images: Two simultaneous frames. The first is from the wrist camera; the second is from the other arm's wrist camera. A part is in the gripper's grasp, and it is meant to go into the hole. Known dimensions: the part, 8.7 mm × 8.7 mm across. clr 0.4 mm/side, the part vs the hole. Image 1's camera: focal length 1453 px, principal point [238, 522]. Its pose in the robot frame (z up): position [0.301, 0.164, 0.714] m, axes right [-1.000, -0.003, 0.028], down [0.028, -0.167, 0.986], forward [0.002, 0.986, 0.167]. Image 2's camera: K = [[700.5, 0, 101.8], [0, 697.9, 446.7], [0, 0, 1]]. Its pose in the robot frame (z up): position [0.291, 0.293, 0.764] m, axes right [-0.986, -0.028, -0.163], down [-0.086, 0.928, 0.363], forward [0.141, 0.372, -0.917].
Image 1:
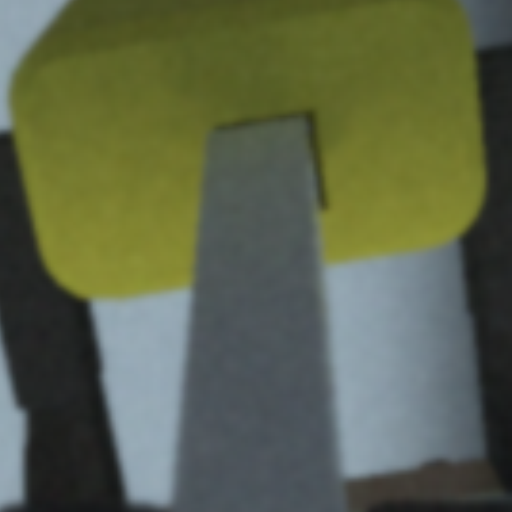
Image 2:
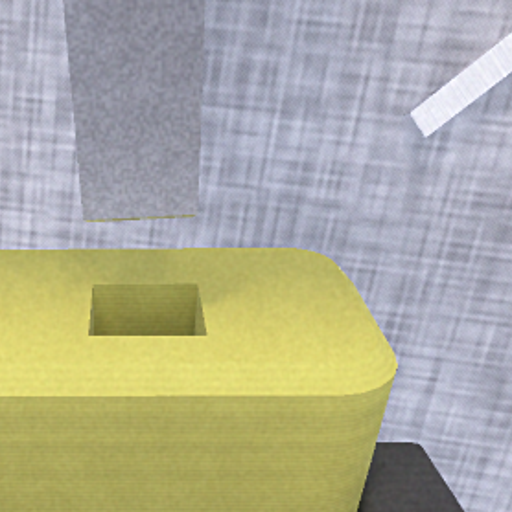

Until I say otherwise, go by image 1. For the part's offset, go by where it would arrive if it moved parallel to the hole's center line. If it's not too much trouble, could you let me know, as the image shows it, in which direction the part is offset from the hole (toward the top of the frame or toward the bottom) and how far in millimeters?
Toward the top of the frame, 1.8 mm
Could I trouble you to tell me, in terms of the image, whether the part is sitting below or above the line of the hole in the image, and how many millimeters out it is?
Above, 1.8 mm
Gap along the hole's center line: 8.9 mm
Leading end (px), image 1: [263, 170]
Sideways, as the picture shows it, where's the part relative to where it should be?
Too far left
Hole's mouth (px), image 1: [271, 168]
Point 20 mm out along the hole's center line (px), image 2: [151, 42]
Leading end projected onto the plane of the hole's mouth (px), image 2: [138, 298]
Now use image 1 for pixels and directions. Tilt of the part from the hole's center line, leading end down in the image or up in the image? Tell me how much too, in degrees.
7 deg up
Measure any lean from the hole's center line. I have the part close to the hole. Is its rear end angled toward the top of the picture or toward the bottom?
Bottom
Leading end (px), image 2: [139, 196]
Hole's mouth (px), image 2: [146, 308]
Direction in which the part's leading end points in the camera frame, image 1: [0.01, -0.55, 0.84]
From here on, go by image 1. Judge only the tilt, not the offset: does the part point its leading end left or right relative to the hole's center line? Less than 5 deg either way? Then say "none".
none
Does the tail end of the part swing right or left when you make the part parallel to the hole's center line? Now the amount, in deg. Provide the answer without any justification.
1 deg right
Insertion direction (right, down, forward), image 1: [-0.01, -0.44, 0.90]
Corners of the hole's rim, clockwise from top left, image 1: [213, 126], [314, 109], [328, 210], [230, 226]
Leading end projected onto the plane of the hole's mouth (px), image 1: [261, 149]
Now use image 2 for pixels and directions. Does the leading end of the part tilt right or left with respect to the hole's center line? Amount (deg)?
2 deg right
